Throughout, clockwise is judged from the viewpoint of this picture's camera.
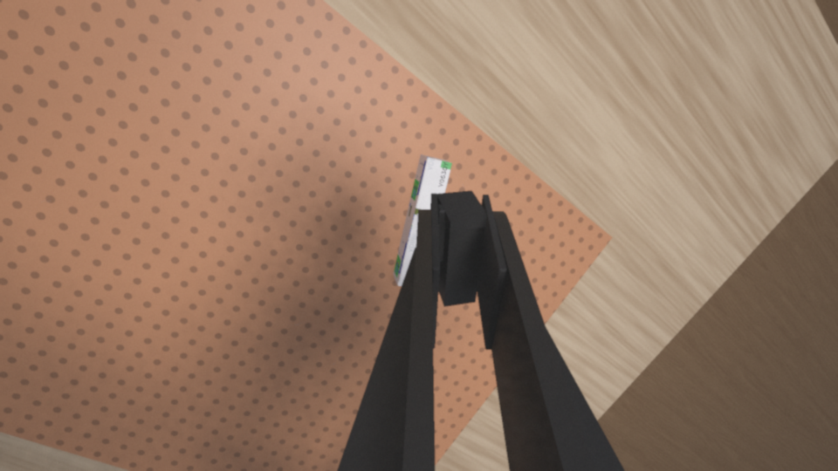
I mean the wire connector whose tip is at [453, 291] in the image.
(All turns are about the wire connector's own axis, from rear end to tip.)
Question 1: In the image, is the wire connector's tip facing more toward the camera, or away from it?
away
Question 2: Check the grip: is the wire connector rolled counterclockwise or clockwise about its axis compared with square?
counterclockwise
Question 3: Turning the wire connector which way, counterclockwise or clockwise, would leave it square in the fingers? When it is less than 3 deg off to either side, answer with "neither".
clockwise
